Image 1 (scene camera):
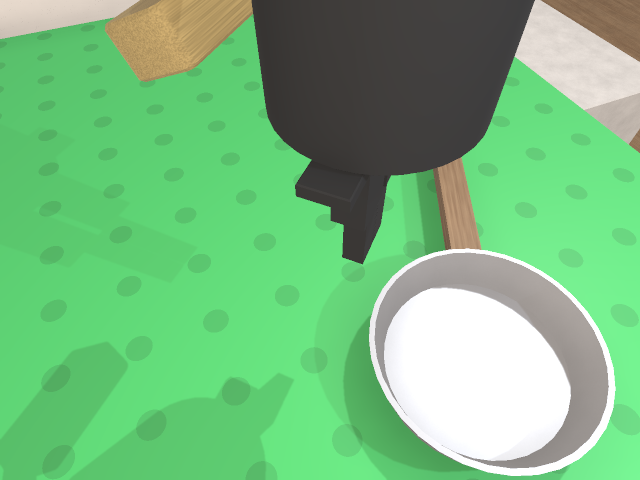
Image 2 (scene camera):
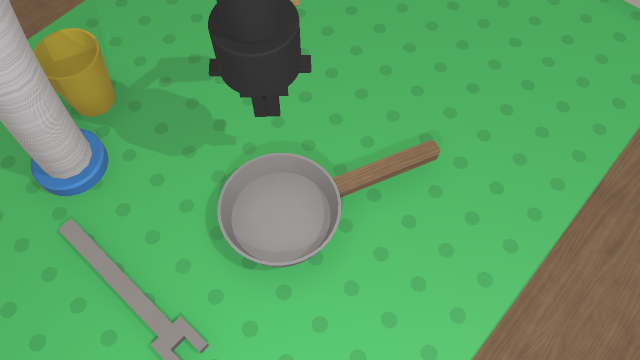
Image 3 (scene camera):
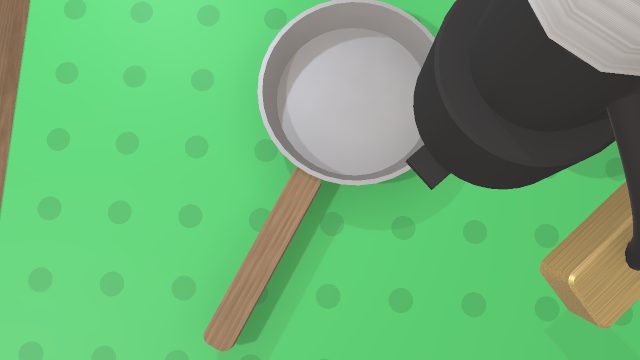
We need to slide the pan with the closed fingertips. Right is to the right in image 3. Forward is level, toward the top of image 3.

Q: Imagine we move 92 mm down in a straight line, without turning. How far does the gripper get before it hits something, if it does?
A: All the way
